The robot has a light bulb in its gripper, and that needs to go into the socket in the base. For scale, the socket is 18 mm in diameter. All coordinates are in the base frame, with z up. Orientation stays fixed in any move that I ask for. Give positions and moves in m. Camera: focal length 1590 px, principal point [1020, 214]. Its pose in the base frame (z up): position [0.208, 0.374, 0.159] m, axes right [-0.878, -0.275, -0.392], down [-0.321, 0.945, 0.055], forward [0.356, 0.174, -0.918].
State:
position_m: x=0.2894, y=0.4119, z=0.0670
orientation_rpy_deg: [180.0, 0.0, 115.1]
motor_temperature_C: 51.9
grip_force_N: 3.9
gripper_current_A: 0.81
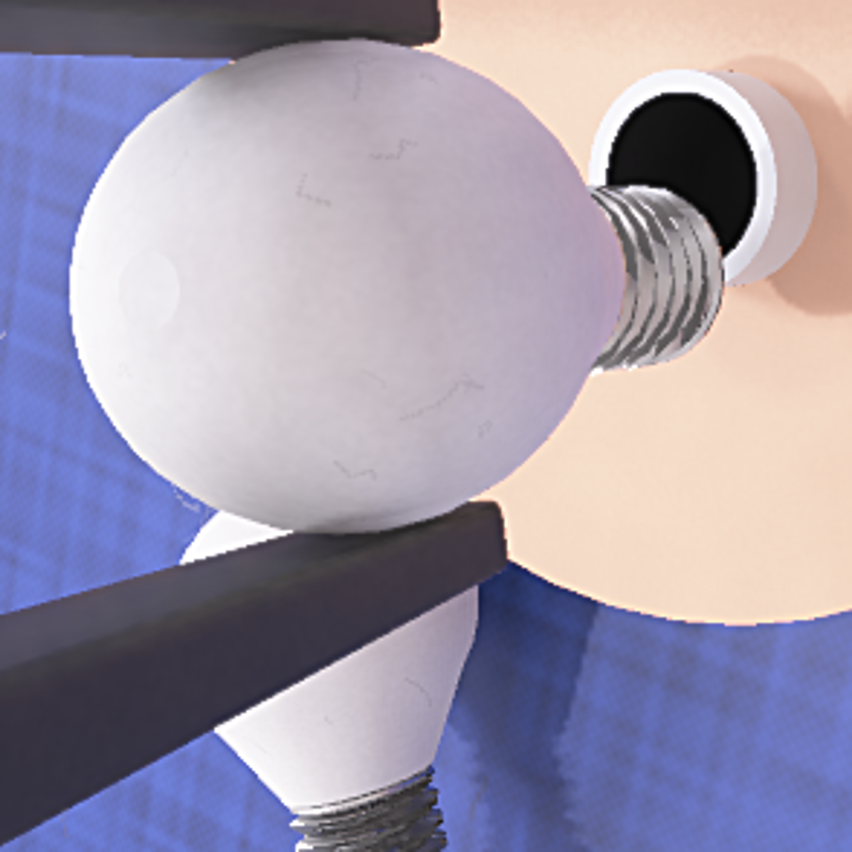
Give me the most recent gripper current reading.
0.81 A
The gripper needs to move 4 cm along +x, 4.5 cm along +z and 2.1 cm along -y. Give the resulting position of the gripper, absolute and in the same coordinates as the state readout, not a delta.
x=0.3294, y=0.3909, z=0.1120
